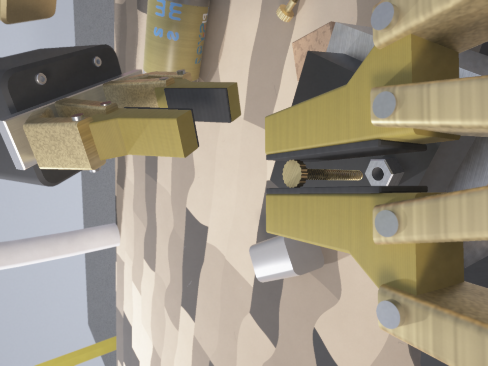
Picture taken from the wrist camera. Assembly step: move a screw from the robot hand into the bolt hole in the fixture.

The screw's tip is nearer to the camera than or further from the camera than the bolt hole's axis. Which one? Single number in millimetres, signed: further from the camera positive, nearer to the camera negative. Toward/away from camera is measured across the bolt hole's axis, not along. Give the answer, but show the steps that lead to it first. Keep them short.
Leading end at (359, 175), bolt hole at (377, 173)
Gap along the axis ≈ 12.0 mm
Pushed straight in, it lands at (384, 170)
Its miss has a component of 7.1 px nearer to the camera
Scale that way ≈ 2.79 px/mm
Offset = 7.1 / 2.79 = 2.5 mm
=> -2.5

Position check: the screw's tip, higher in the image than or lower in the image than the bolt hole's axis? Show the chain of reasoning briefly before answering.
Leading end at (359, 175), bolt hole at (377, 173)
Gap along the axis ≈ 12.0 mm
Pushed straight in, it lands at (384, 170)
Its miss has a component of 2.1 px toward the top of the picture
Scale that way ≈ 3.25 px/mm
Offset = 2.1 / 3.25 = 0.6 mm
=> higher
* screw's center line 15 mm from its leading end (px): (322, 174)
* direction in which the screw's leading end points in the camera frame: [0.82, 0.00, 0.57]
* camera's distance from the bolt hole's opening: 12.6 cm
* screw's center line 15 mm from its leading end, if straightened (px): (322, 182)
